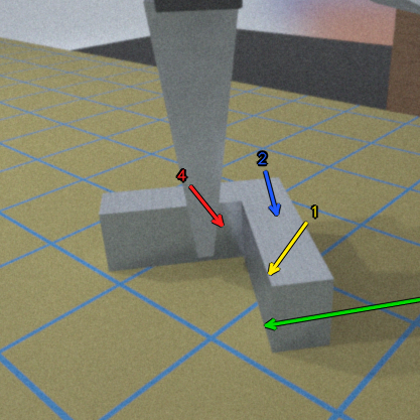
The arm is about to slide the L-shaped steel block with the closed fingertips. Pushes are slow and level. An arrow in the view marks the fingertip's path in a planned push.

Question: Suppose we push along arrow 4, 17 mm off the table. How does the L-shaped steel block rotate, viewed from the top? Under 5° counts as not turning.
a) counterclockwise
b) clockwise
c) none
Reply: c

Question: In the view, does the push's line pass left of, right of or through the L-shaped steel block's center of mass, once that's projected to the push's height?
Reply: Through it

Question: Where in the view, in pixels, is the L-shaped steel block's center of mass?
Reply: [231, 240]

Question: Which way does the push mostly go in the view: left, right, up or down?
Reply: down
